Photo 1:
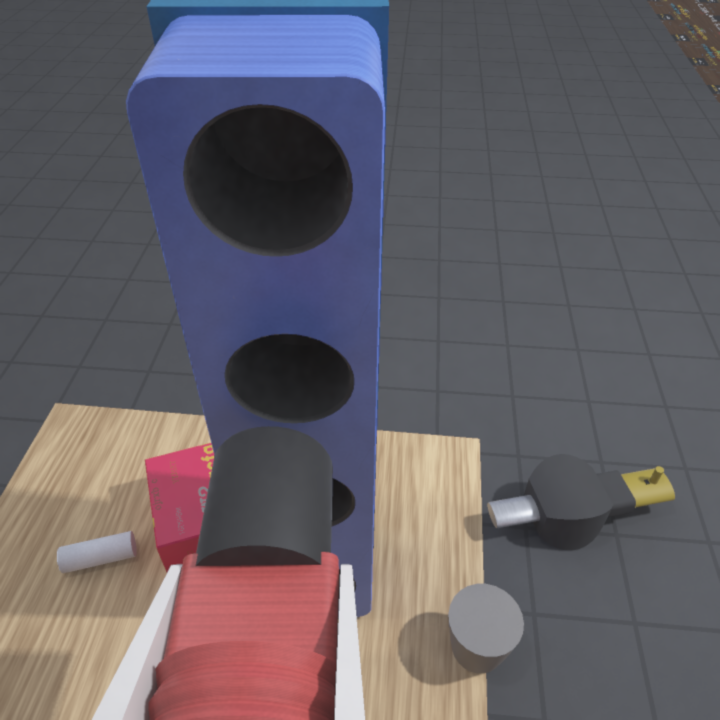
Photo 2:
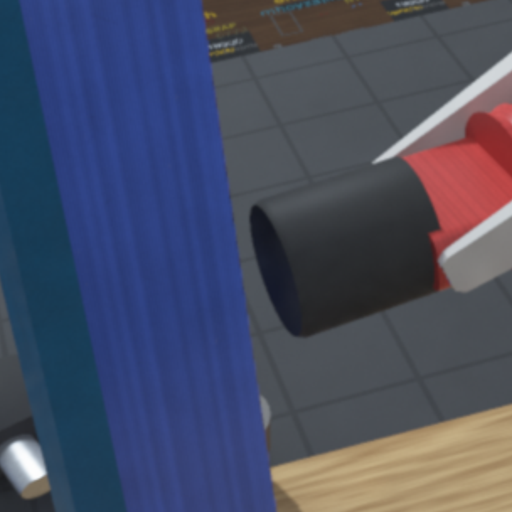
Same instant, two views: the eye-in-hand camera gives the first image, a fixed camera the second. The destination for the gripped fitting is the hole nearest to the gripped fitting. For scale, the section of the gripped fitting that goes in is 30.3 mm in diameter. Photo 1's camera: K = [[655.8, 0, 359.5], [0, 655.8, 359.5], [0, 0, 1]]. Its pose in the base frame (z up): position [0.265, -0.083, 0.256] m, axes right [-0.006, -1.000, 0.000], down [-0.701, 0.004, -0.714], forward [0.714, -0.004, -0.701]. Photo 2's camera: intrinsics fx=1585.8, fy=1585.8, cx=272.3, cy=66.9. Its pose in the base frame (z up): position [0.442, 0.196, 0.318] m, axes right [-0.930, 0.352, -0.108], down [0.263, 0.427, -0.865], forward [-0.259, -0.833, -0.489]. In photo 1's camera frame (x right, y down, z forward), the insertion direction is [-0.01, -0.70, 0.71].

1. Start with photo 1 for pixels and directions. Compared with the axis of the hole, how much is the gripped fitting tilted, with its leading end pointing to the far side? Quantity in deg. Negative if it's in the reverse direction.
1
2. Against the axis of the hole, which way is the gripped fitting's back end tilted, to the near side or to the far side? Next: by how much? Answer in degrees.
near side, 1°
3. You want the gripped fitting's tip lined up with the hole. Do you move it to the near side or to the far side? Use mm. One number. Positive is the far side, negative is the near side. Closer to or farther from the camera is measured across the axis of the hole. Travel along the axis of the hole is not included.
-18.0
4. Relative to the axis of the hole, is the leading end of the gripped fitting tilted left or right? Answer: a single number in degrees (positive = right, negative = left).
0
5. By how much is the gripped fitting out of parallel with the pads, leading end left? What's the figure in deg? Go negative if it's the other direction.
1
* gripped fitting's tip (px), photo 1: (273,462)
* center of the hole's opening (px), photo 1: (289,381)
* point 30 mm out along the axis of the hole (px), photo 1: (280,481)
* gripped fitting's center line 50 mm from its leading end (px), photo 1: (253,662)
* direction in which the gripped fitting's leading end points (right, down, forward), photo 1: [-0.01, -0.69, 0.72]
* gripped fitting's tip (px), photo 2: (274,270)
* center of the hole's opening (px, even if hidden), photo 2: (202,207)
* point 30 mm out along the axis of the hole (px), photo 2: (337,166)
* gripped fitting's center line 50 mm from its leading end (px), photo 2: (488,199)
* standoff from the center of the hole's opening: 12.1 mm
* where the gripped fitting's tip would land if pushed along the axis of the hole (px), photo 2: (220,288)
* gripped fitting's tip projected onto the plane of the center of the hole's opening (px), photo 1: (277,426)
